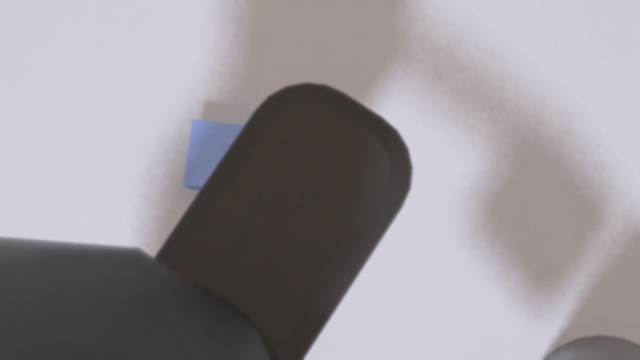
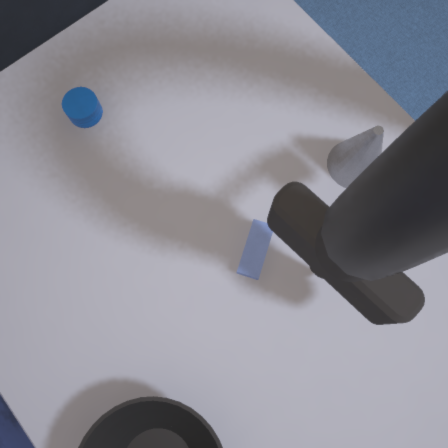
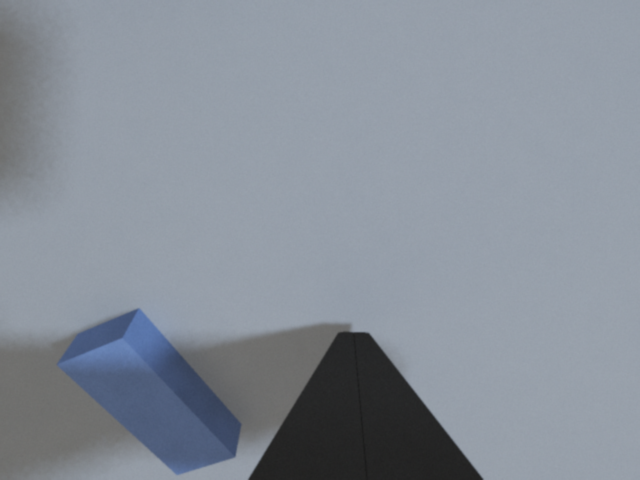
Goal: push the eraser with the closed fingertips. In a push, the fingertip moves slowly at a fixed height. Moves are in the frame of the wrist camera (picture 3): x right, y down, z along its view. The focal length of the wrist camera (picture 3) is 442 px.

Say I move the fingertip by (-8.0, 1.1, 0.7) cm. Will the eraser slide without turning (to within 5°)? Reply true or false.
false
